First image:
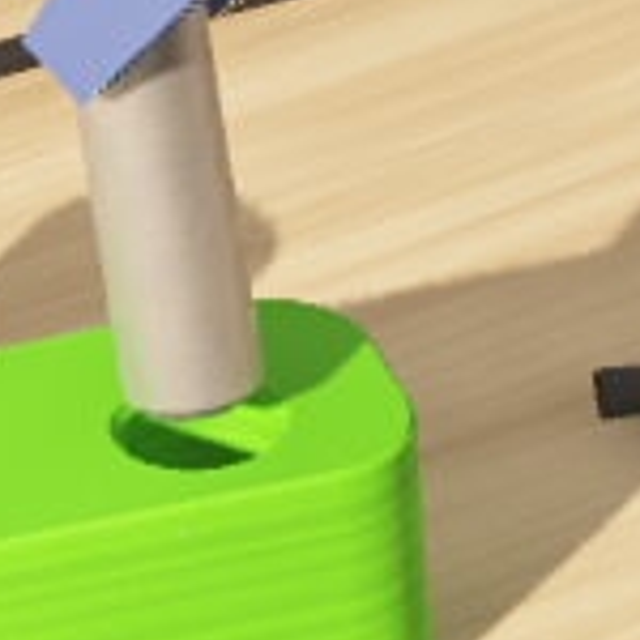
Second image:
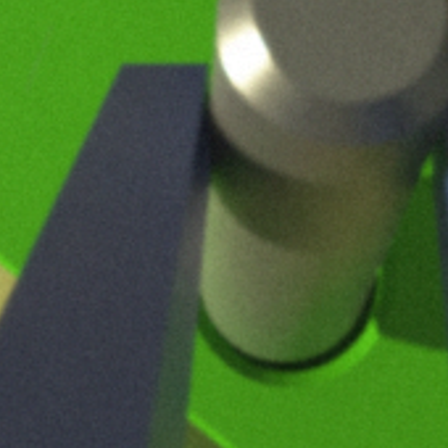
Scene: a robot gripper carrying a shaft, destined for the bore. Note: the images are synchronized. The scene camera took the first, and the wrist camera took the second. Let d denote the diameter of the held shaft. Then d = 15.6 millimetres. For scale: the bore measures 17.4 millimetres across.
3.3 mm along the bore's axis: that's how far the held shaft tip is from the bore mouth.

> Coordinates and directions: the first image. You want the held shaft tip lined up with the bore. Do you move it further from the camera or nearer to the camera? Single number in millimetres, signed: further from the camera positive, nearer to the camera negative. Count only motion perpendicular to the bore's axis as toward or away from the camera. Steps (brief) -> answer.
Lower end at [196, 400], bore at [199, 422]
Gap along the axis ≈ 3.3 mm
Pushed straight in, it lands at [199, 426]
Its miss has a component of 3.9 px nearer to the camera
Scale that way ≈ 4.79 px/mm
Offset = 3.9 / 4.79 = 0.8 mm
Final answer: +0.8

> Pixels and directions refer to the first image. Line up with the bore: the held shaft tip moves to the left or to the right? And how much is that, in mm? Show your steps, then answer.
Lower end at [196, 400], bore at [199, 422]
Gap along the axis ≈ 3.3 mm
Pushed straight in, it lands at [199, 426]
Its miss has a component of 0.6 px to the left
Scale that way ≈ 9.15 px/mm
Offset = 0.6 / 9.15 = 0.1 mm
Final answer: right, 0.1 mm

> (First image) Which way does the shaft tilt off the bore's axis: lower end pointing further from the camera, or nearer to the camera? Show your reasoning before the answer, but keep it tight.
Lower end at [196, 400]
30 mm back along its center line: [154, 146]
If it were straight, that would be at [175, 162]
The difference has a component of 21.5 px further from the camera
At about 4.48 px/mm, that's 21.5 / 4.48 = 4.8 mm
Its back end leans asin(4.8 / 30) = 9° that way, so its lower end points nearer to the camera
Final answer: nearer

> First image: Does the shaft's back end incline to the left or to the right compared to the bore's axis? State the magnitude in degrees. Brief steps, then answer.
Lower end at [196, 400]
30 mm back along its center line: [154, 146]
If it were straight, that would be at [175, 162]
The difference has a component of 19.6 px to the left
At about 9.34 px/mm, that's 19.6 / 9.34 = 2.1 mm
Its back end leans asin(2.1 / 30) = 4° that way, so its lower end points to the right
Final answer: left, 4°
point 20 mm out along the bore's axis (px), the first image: [185, 265]
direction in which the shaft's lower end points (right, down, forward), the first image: [0.19, 0.95, 0.26]
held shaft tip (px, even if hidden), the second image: [282, 276]
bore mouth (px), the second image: [290, 273]
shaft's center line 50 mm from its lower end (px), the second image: [325, 102]
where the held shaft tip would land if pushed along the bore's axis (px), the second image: [283, 279]

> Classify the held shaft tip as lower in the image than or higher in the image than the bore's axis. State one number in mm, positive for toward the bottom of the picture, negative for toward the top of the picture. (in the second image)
+0.5
